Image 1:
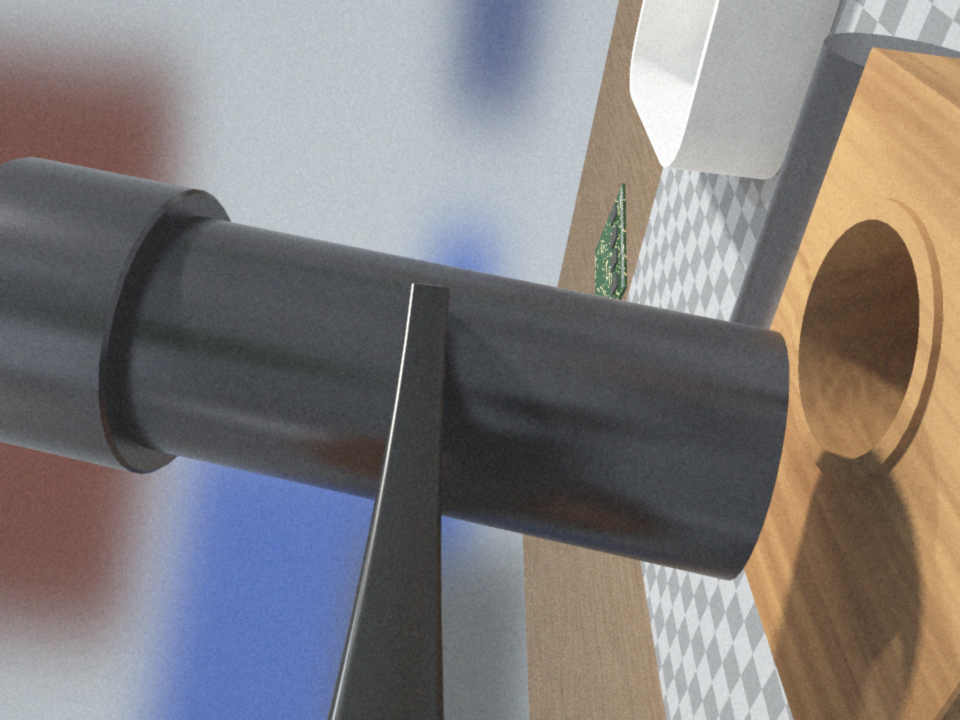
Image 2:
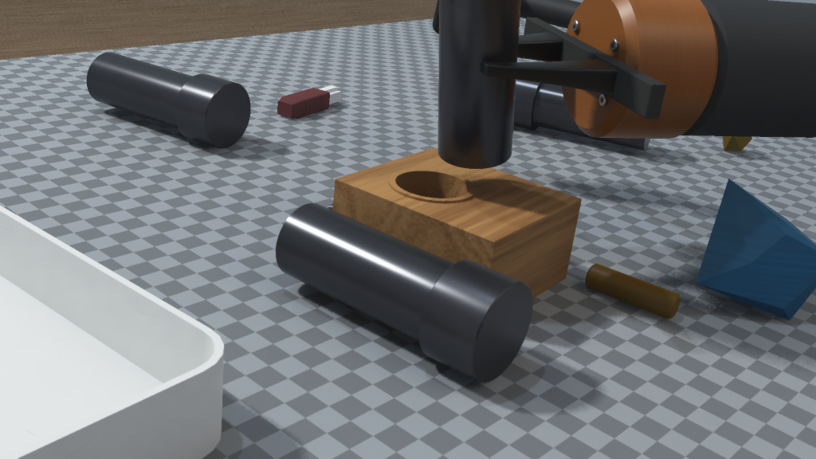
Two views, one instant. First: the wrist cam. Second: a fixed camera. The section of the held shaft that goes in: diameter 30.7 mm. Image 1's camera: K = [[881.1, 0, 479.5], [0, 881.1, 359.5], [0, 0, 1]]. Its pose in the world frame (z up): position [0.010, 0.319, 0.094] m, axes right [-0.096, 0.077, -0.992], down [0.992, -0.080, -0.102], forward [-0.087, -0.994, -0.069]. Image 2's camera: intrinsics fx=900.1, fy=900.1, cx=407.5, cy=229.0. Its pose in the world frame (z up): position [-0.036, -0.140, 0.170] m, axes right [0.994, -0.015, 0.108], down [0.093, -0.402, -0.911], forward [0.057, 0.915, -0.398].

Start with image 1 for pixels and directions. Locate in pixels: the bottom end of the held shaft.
[748, 454]
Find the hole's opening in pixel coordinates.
[850, 339]
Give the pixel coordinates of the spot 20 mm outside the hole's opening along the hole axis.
[700, 323]
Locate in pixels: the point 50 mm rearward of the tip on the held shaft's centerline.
[353, 370]
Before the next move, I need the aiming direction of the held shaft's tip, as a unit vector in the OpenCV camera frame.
[0.97, 0.20, -0.09]
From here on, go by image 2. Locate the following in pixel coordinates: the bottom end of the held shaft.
[474, 151]
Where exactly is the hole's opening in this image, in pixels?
[432, 184]
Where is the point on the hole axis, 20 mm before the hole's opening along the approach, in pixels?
[438, 138]
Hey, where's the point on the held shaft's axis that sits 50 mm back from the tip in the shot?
[478, 35]
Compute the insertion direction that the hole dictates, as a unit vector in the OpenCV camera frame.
[-0.11, 0.91, 0.40]
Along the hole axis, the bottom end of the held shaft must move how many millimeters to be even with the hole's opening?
14 mm
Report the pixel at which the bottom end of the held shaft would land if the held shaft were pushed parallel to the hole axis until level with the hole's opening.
[469, 183]
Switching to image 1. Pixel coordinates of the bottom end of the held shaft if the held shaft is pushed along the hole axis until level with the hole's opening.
[862, 465]
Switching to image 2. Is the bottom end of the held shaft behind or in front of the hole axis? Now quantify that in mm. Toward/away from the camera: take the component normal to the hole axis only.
behind, 6 mm
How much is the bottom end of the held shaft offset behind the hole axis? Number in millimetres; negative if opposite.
6
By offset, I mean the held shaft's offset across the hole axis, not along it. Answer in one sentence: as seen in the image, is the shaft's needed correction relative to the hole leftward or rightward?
Its needed correction is leftward.
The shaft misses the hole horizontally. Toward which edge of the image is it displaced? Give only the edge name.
right
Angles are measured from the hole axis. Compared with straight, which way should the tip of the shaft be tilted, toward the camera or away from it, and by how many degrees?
Toward the camera, 9°
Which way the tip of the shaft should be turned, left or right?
It should be turned to the left.
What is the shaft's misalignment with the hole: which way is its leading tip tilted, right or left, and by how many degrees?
Right, 6 degrees
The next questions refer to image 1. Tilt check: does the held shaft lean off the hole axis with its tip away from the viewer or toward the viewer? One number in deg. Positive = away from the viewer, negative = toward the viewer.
-9
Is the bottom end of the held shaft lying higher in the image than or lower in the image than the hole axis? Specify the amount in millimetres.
lower, 16 mm
